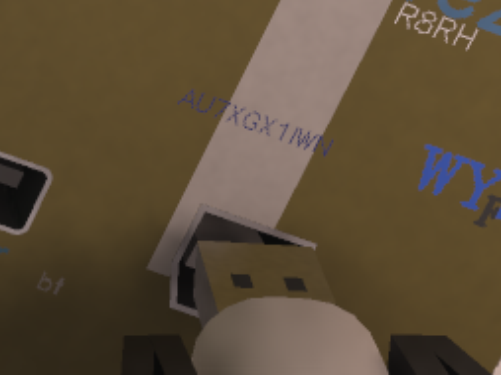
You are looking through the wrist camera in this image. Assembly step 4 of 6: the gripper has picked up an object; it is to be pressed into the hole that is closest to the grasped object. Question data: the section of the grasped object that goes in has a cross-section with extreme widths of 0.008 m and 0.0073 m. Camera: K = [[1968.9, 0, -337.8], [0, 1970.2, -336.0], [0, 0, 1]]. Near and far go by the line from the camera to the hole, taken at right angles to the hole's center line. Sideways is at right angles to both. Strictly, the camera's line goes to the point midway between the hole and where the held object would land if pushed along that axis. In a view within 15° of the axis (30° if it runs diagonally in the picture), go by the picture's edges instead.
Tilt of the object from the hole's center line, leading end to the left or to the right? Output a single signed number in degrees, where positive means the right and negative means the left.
5
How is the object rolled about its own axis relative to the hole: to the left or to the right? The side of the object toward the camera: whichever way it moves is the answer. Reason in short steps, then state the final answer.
Across its leading end, its midline runs from [193, 285] to [308, 292]
Matched to the hole, that would run from [198, 267] to [303, 310]
So it's rolled about 21° to the left
Final answer: left
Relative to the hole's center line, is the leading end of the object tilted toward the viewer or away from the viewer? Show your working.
Leading end at [250, 288]
10 mm back along its center line: [276, 365]
If it were straight, that would be at [293, 373]
The difference has a component of 12.7 px toward the viewer
At about 13.09 px/mm, that's 12.7 / 13.09 = 1.0 mm
Its rear end leans asin(1.0 / 10) = 6° that way, so its leading end points away from the viewer
Final answer: away
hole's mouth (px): [234, 272]
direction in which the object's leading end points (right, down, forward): [0.12, -0.20, 0.97]
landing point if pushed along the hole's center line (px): [238, 265]
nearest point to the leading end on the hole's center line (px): [246, 296]
